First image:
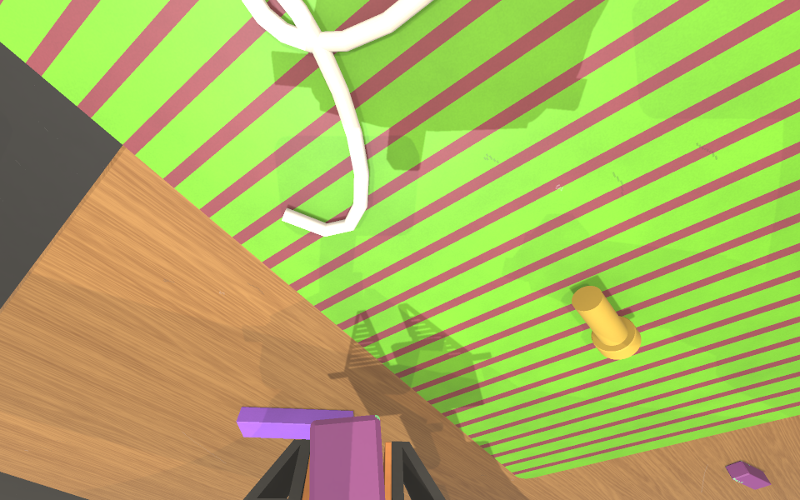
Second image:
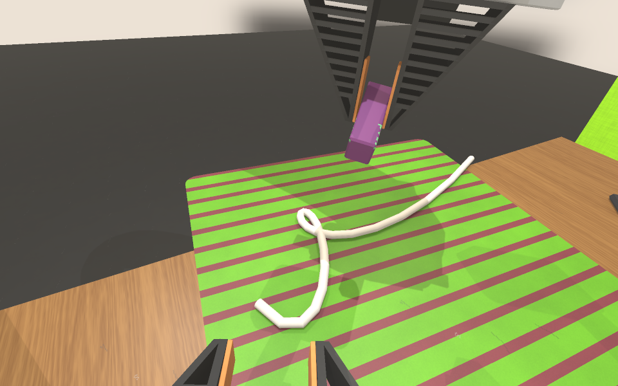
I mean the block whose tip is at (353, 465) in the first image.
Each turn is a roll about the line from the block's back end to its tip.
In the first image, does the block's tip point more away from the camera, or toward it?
Away
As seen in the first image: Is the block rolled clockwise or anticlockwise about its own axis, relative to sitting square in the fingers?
Anticlockwise
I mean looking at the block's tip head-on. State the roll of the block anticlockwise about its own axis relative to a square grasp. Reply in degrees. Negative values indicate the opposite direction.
-6
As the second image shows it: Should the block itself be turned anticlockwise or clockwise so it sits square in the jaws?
Anticlockwise
